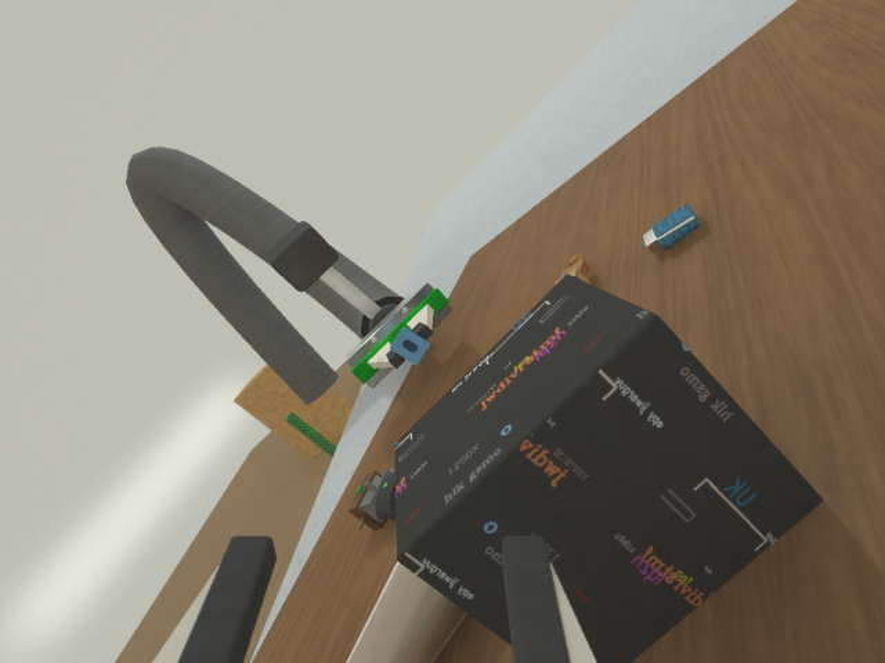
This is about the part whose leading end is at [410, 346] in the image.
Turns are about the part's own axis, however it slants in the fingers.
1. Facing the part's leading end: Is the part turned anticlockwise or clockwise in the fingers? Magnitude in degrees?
anticlockwise, 12°

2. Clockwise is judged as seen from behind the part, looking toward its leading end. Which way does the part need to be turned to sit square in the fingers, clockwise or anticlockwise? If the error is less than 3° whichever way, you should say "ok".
anticlockwise
